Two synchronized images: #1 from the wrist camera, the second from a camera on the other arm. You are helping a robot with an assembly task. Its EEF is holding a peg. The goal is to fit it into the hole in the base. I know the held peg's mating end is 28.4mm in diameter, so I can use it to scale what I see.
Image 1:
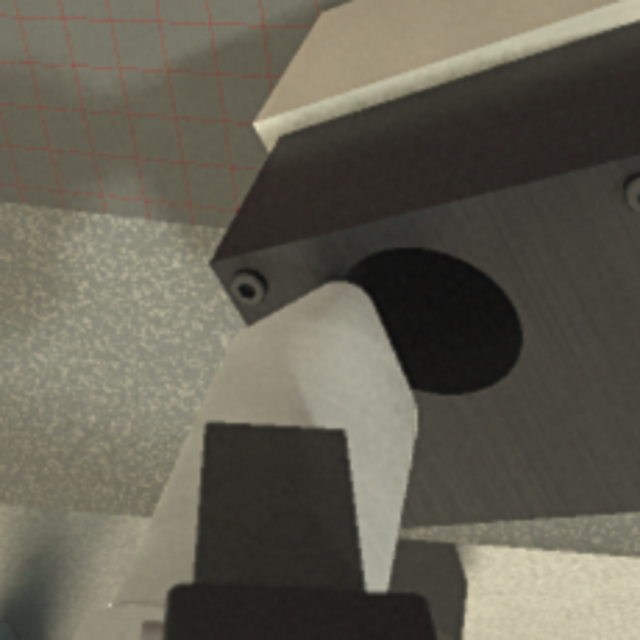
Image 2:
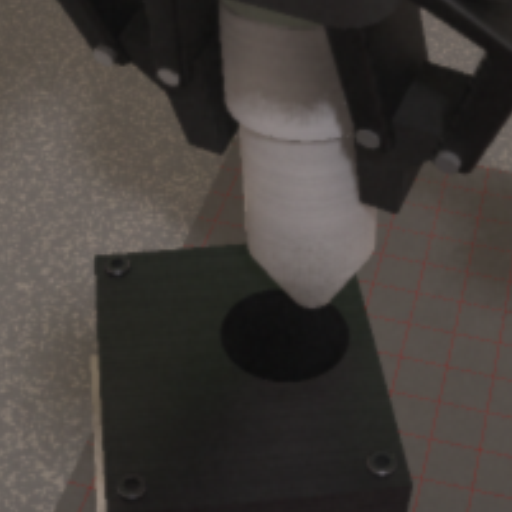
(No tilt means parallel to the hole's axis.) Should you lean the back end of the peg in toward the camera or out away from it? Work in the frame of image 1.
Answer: toward

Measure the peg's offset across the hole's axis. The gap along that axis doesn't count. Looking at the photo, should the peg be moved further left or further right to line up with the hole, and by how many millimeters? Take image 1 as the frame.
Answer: Further right, 12.7 mm

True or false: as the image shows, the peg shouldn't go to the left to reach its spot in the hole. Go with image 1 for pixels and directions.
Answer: True

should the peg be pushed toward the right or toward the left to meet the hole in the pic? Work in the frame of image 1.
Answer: toward the right
